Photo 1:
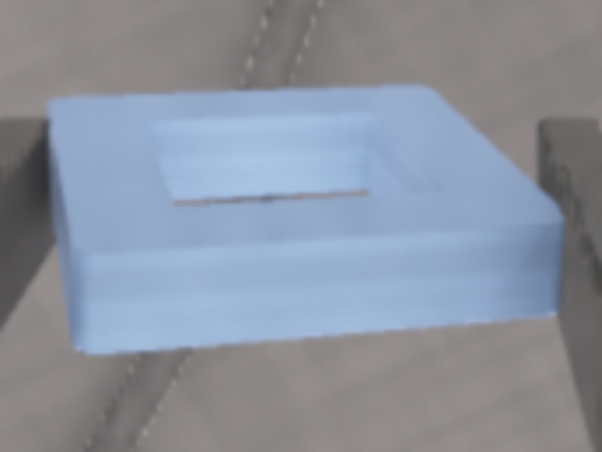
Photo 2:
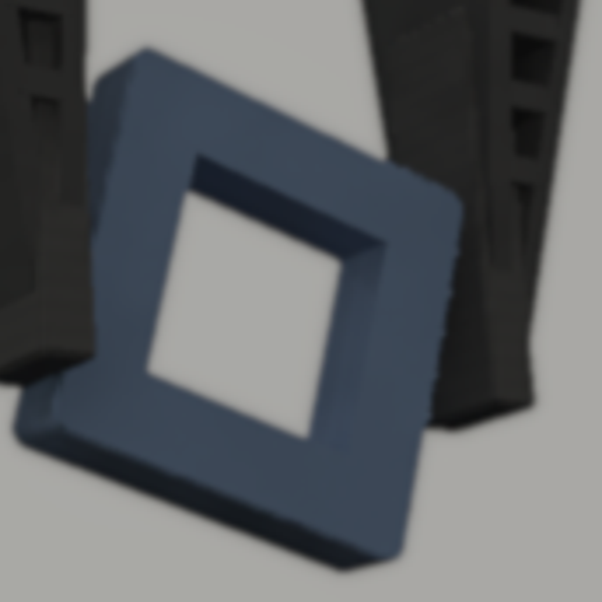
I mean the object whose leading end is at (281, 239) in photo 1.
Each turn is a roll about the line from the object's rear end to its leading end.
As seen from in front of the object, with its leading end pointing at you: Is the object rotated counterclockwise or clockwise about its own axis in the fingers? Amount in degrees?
16° clockwise

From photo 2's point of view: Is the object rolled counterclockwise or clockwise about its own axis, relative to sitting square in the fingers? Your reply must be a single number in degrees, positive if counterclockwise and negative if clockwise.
-16
